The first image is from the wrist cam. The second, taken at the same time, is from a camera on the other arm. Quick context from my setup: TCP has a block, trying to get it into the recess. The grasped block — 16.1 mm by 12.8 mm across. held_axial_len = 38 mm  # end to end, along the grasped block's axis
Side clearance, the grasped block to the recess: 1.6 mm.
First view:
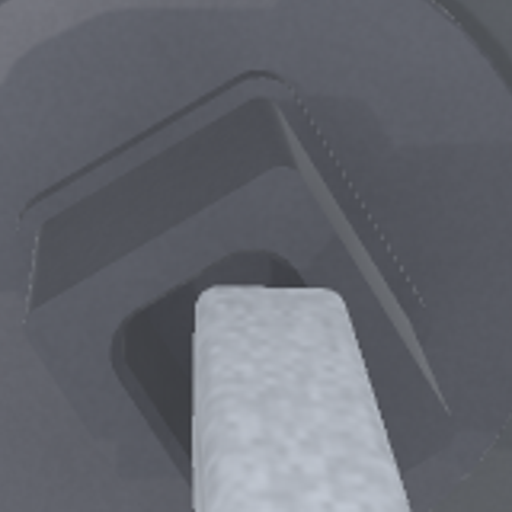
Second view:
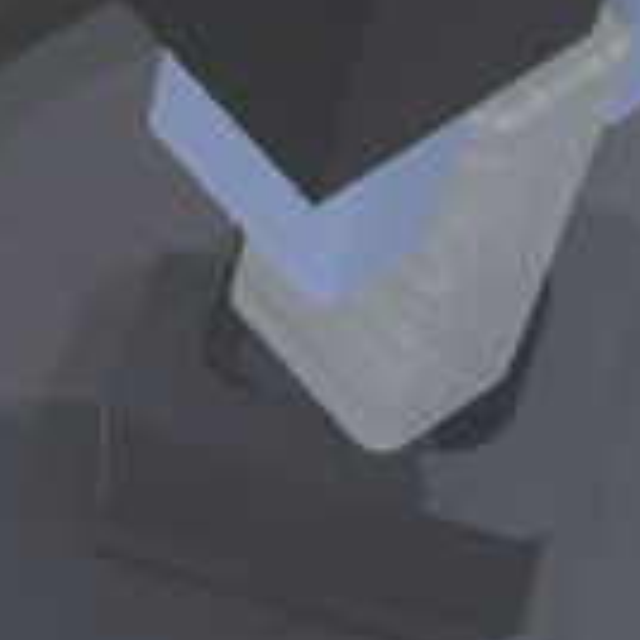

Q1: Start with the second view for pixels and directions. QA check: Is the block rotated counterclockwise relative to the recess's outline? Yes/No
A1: No

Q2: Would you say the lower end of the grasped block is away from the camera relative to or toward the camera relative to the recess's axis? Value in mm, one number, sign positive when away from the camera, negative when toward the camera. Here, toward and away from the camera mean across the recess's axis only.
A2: -2.3

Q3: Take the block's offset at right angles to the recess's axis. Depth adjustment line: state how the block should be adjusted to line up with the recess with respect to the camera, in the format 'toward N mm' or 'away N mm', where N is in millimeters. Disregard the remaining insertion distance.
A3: away 2.3 mm

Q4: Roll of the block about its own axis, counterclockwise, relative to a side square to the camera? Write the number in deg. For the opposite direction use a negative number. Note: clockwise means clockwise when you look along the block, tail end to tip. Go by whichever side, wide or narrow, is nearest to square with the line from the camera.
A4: -34

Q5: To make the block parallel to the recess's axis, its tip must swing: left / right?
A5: Right

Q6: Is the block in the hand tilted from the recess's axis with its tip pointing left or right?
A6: Left
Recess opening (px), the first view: (243, 380)
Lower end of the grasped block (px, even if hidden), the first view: (268, 376)
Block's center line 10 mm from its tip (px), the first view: (282, 464)
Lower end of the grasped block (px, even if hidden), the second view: (367, 334)
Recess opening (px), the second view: (377, 315)
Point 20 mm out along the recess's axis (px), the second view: (403, 134)
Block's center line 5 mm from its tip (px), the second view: (381, 293)
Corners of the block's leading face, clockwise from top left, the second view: (232, 298), (360, 217), (503, 370), (375, 455)
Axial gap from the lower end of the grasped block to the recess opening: 1.0 mm
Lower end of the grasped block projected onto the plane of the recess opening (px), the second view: (366, 342)
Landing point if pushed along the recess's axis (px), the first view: (266, 367)
